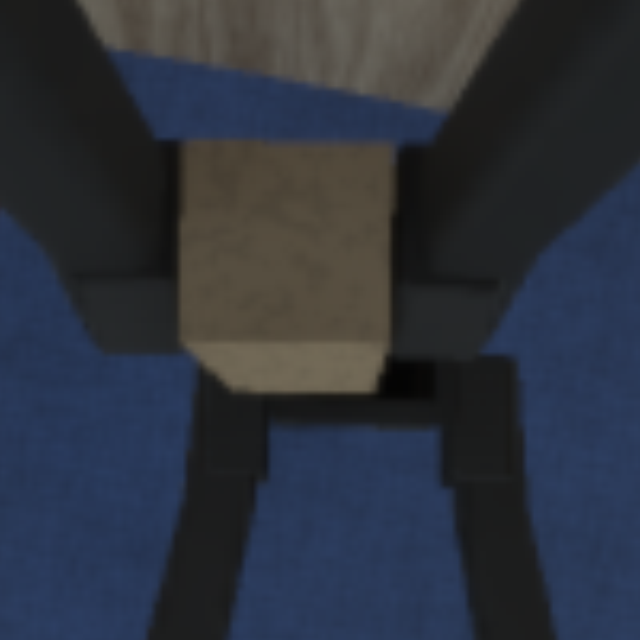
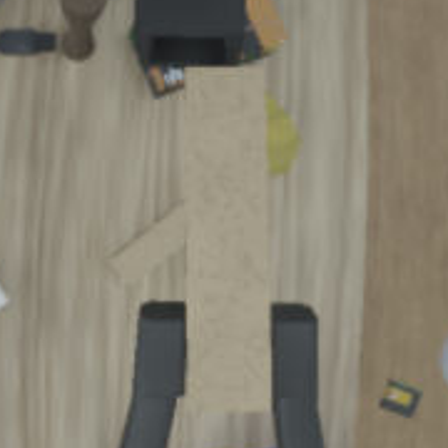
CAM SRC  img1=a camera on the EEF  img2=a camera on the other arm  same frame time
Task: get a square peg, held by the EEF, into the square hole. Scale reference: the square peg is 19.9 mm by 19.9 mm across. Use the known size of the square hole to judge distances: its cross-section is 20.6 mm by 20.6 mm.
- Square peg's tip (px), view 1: (304, 324)
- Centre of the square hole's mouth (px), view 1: (366, 331)
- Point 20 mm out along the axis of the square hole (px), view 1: (373, 320)
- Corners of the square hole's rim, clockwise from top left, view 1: (298, 262), (437, 266), (433, 400), (295, 397)
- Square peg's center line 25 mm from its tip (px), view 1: (300, 306)
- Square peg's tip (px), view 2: (222, 79)
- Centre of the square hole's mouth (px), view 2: (188, 52)
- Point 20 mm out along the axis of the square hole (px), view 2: (186, 123)
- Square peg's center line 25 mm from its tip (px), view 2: (223, 172)
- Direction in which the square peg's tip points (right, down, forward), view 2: [-0.01, -0.99, 0.13]
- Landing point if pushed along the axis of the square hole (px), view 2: (222, 53)
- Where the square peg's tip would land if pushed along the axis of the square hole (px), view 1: (304, 328)
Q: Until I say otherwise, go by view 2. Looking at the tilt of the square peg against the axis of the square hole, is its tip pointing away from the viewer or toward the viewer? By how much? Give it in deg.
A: 1.1° toward
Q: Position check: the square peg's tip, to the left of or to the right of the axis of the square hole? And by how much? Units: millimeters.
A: 9.2 mm right
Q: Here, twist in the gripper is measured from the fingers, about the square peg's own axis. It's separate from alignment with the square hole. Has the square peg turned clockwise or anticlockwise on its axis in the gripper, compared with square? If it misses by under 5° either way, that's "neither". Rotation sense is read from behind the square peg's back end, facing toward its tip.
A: neither
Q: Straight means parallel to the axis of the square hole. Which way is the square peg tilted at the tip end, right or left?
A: Left
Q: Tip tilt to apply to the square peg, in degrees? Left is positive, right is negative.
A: -1.8°
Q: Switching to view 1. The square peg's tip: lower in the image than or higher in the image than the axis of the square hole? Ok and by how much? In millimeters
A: 0.4 mm higher
